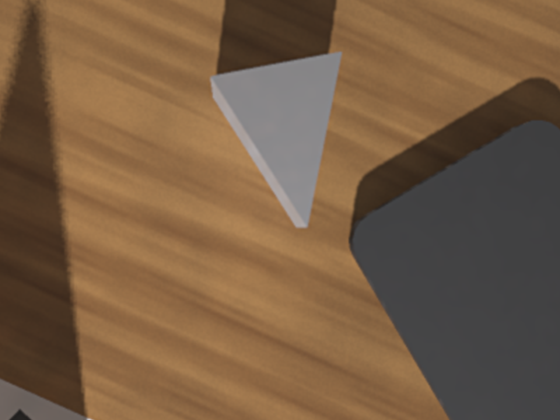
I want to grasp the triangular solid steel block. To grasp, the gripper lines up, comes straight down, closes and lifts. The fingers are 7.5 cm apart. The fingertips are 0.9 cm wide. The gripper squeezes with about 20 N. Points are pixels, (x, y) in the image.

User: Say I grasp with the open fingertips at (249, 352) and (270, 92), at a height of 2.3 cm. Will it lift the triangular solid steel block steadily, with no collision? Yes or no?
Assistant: No
